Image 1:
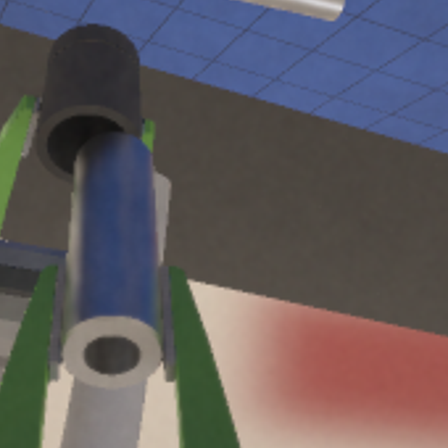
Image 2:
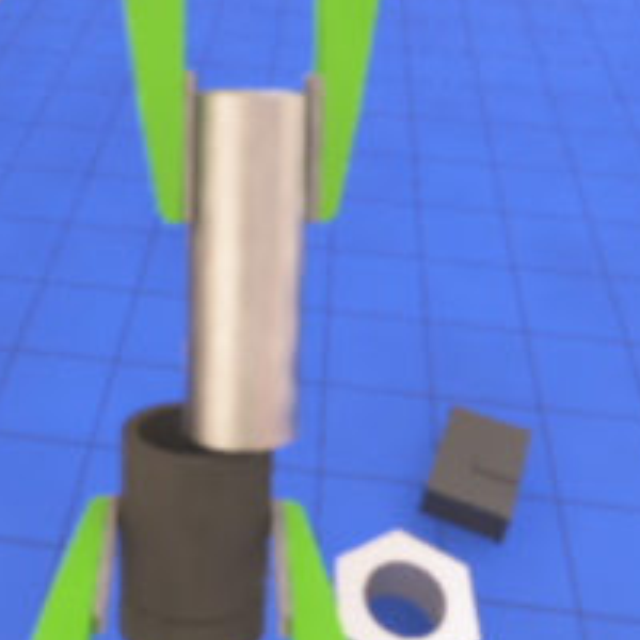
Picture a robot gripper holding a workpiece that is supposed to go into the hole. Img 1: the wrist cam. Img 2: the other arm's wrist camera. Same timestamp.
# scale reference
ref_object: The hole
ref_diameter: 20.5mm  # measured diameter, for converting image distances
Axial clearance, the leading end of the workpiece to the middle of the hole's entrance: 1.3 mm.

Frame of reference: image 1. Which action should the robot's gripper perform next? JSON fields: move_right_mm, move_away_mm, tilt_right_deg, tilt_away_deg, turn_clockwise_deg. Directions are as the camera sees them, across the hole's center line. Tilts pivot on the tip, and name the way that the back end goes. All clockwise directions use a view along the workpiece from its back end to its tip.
{"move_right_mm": -6.5, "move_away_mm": -4.0, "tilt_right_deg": 0, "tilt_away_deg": 5, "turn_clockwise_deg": 0}
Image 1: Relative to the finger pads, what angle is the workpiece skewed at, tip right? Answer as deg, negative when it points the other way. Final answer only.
0
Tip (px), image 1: (114, 163)
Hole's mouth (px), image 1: (88, 146)
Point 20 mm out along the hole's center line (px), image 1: (84, 207)
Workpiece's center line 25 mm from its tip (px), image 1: (113, 236)
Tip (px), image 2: (241, 429)
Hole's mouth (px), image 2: (197, 429)
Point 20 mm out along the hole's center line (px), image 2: (201, 314)
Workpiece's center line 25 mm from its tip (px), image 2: (244, 280)
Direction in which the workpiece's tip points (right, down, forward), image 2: [-0.02, 0.99, 0.11]
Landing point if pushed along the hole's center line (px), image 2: (240, 437)
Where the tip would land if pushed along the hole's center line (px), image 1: (114, 160)
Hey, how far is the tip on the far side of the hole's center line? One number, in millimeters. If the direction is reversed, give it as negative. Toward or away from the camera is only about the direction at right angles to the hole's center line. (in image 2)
-2
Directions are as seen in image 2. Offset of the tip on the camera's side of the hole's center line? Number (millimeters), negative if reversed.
2
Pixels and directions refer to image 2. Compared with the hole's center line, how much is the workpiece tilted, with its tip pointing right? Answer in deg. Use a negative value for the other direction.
1
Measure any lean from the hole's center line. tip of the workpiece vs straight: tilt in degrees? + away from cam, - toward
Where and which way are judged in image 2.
-5°
